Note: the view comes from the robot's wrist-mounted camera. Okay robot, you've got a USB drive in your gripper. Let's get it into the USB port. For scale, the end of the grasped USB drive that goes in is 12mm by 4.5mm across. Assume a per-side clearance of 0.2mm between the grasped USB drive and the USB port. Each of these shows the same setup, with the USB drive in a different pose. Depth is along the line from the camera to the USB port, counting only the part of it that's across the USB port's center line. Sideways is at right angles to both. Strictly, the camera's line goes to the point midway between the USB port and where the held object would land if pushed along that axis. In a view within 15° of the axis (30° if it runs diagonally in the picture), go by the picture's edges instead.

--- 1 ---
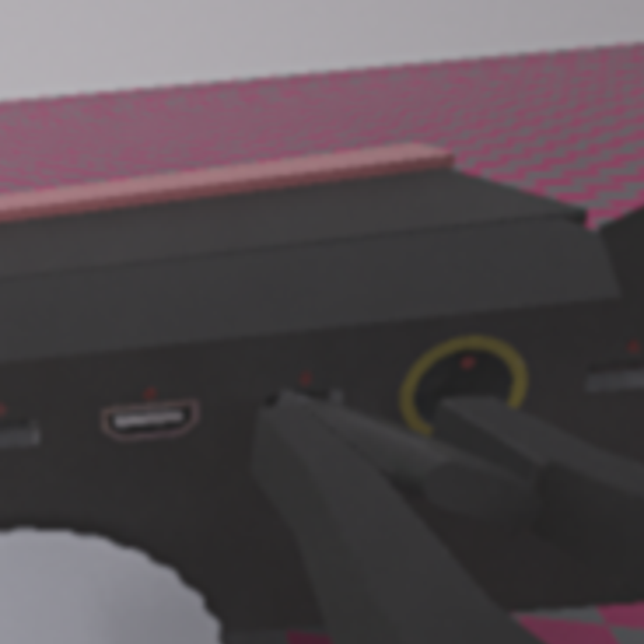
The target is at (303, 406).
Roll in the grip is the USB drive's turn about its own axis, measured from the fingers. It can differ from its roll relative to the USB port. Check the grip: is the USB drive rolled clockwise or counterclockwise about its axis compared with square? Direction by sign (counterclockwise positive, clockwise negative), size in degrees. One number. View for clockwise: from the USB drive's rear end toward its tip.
-21
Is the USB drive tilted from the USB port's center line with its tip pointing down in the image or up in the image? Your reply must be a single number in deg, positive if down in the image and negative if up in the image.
8
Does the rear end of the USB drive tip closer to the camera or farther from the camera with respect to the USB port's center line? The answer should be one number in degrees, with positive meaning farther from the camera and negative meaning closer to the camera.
-10
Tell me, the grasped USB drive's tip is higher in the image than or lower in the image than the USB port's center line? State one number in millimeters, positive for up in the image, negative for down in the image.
0.1
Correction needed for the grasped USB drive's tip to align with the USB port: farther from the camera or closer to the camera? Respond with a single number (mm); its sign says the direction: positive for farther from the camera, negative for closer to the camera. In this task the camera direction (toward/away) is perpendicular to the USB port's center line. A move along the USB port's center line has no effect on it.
0.1
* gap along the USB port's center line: 2.9 mm

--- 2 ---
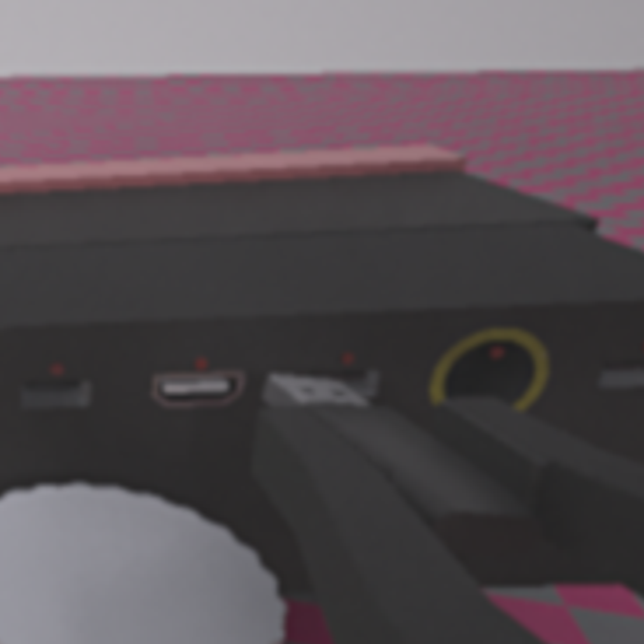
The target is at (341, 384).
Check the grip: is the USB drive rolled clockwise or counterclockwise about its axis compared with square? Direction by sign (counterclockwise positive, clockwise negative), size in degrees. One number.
-9
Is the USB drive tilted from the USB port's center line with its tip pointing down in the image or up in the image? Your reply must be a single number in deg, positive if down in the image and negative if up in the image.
3
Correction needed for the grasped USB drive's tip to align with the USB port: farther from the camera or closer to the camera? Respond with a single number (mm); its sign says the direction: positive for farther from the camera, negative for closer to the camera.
13.8
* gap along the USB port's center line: 11.3 mm

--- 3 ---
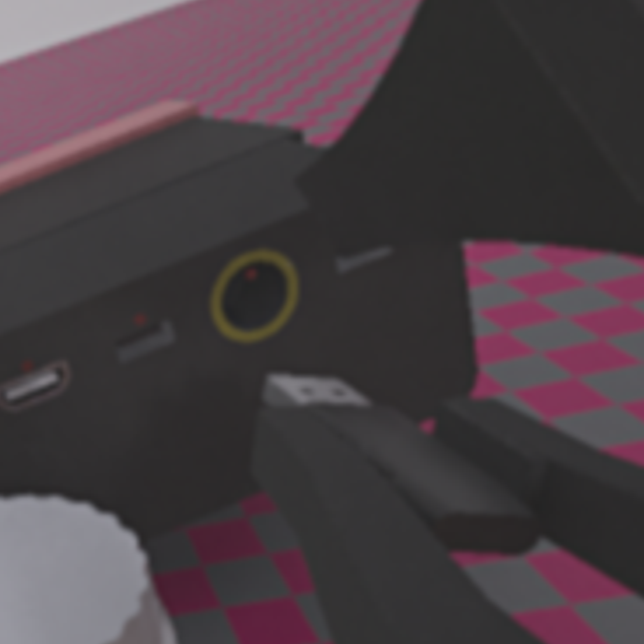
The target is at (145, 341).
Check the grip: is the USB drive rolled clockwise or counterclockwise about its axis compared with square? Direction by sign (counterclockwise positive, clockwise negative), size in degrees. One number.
-7
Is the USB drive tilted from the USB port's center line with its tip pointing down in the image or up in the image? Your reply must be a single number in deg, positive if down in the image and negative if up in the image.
-8
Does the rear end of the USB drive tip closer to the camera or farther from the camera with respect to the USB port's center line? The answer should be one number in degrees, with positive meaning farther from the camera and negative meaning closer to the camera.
-7
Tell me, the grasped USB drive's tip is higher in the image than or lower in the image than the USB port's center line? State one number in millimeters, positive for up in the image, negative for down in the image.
5.3
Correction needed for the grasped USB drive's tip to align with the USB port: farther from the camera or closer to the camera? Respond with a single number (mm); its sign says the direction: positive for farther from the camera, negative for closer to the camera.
-2.4
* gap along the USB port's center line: 37.9 mm
